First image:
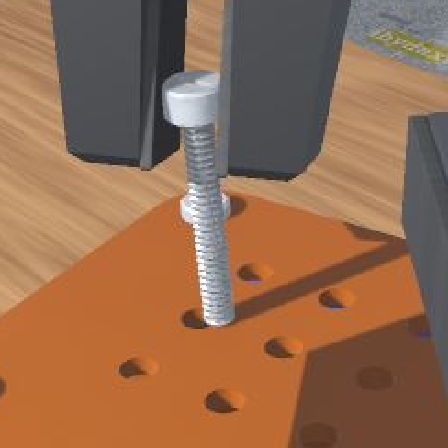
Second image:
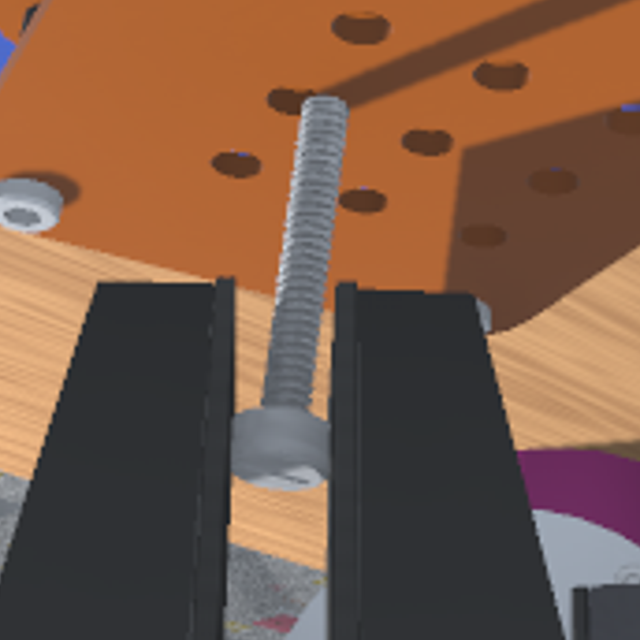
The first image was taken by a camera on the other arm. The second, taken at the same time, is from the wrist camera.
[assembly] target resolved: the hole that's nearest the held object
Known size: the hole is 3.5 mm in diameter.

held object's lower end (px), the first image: [219, 318]
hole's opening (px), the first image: [199, 318]
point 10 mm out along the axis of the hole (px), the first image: [192, 224]
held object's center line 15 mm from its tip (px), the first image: [203, 175]
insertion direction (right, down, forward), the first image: [0.06, 0.92, 0.40]
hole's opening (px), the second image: [294, 101]
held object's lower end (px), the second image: [326, 106]
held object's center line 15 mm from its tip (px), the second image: [296, 326]
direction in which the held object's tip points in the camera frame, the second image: [0.08, -0.94, 0.34]
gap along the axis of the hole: 0.2 mm
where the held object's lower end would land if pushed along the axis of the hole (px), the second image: [326, 104]
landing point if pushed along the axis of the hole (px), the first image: [219, 320]
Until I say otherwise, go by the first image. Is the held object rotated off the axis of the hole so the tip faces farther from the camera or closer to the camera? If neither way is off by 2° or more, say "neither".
neither
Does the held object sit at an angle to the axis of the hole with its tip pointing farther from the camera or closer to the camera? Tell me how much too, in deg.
1° closer
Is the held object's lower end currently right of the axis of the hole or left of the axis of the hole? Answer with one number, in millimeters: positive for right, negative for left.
1.9
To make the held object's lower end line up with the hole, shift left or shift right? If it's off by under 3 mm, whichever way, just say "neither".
neither
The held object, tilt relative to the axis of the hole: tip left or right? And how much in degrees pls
2° right
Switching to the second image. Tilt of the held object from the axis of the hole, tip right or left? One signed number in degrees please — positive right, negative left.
2
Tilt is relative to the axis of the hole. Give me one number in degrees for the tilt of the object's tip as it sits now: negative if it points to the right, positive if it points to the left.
-2°
